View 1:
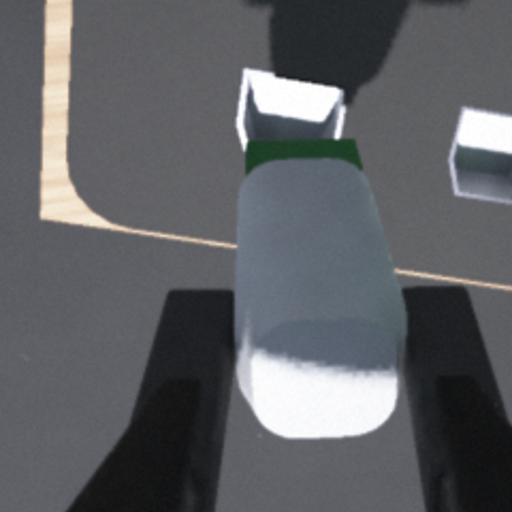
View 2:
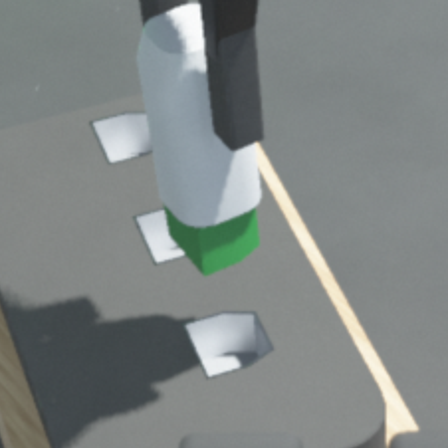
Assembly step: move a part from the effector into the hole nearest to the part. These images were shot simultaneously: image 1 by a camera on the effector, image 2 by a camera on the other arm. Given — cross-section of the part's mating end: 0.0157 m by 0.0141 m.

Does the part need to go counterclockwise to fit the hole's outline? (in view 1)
No
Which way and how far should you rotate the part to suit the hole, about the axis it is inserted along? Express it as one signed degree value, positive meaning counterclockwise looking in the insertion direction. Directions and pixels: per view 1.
-10°
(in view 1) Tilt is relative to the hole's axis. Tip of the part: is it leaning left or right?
Left.
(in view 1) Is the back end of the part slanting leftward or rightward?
It slants rightward.
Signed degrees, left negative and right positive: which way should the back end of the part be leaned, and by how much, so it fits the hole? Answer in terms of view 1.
-3°
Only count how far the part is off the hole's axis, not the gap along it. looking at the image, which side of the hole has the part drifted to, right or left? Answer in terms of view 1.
right
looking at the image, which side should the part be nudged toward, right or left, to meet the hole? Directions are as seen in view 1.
left
